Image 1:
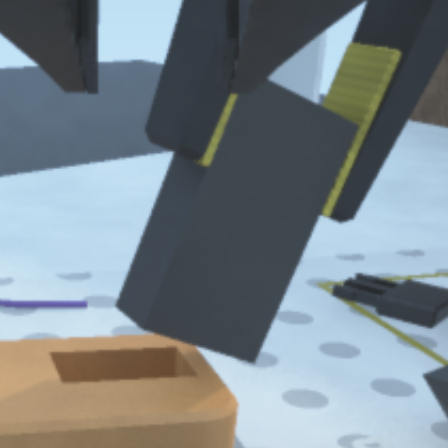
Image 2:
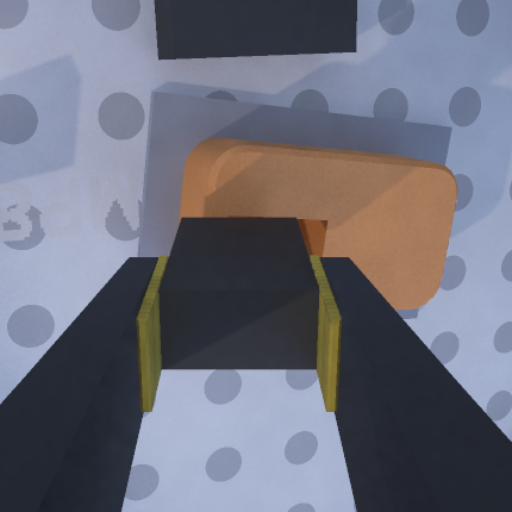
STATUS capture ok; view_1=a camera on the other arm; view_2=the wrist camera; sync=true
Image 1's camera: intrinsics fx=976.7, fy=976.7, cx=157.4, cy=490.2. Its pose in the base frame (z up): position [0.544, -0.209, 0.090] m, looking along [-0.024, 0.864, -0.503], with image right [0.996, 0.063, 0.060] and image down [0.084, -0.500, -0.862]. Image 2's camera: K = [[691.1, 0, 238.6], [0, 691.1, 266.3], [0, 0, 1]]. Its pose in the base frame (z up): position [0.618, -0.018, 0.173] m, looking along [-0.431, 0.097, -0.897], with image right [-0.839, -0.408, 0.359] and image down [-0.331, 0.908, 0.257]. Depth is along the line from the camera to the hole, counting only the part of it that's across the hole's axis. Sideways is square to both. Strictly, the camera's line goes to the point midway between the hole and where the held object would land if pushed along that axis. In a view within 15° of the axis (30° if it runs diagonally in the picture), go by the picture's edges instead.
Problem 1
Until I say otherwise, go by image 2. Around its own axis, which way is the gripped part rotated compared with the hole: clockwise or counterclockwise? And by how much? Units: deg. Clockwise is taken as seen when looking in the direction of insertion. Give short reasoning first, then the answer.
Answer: Across its leading end, its midline runs from (182, 247) to (295, 247)
Matched to the hole, that would run from (182, 240) to (294, 254)
So it's rolled about 8° counterclockwise
Answer: Counterclockwise, 8°
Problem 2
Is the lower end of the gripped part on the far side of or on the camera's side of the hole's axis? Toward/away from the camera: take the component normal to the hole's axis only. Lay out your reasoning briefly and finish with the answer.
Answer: Image 2: leading end at (239, 247), hole at (275, 248)
Image 1: leading end at (184, 335), hole at (122, 364)
Let g be the gap along the axis, d the offset away from image 2's camera, and s the offset downward in image 2
s ≈ 5.0 mm
In image 2 it looks -8.3 mm out along the axis: 0.47 g + 0.88 d - 0.02 s = -8.3
In image 1 it looks 7.0 mm out along the axis: 0.92 g + 0.08 d + 0.38 s = 7.0
Solving: g = 6.7 mm, d = -12.9 mm
Answer: Camera's side
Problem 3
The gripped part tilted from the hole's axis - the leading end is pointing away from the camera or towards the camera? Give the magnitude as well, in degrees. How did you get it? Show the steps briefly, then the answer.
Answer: Leading end at (239, 247)
50 mm back along its center line: (239, 322)
If it were straight, that would be at (331, 307)
The difference has a component of 61.4 px towards the camera
At about 4.45 px/mm, that's 61.4 / 4.45 = 13.8 mm
Its rear end leans asin(13.8 / 50) = 16° that way, so its leading end points away from the camera
Answer: Away, 16°
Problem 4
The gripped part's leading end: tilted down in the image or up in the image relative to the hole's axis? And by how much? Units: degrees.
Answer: Up, 13°
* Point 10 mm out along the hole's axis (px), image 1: (124, 321)
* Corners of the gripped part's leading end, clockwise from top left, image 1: (114, 306), (222, 340), (254, 364), (142, 330)
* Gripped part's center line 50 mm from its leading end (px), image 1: (277, 110)
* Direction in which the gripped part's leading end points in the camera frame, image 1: [-0.37, 0.87, 0.31]
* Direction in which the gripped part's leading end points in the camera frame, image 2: [0.00, -0.31, 0.95]
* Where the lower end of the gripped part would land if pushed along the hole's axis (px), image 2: (230, 241)
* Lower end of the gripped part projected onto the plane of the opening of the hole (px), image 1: (182, 363)
